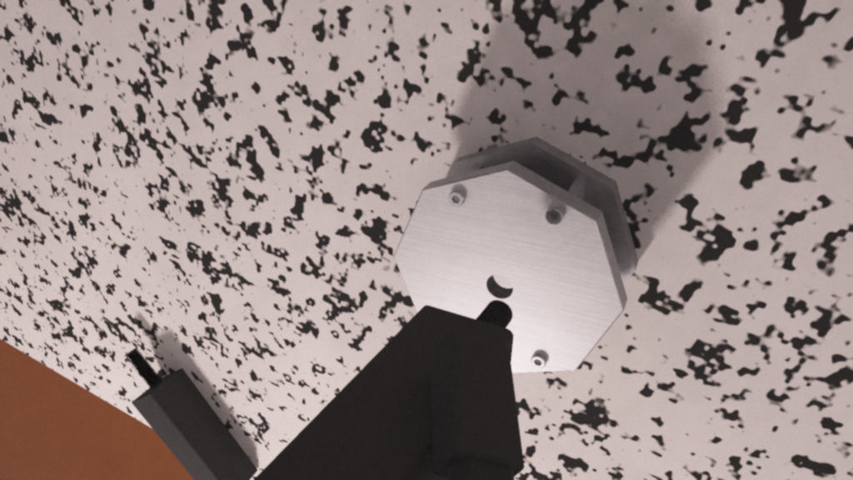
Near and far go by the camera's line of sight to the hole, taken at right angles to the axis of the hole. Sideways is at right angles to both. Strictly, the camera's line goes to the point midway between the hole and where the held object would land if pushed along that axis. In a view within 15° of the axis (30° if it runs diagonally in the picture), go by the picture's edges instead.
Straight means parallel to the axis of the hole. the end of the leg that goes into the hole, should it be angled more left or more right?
left

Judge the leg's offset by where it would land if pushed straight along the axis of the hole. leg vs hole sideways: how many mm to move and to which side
4.0 mm, left

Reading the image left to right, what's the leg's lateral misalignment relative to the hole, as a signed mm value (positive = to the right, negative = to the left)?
+4.0 mm

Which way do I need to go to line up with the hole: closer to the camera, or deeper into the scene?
Deeper into the scene.

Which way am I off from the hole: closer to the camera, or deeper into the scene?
Closer to the camera.

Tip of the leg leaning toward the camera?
No
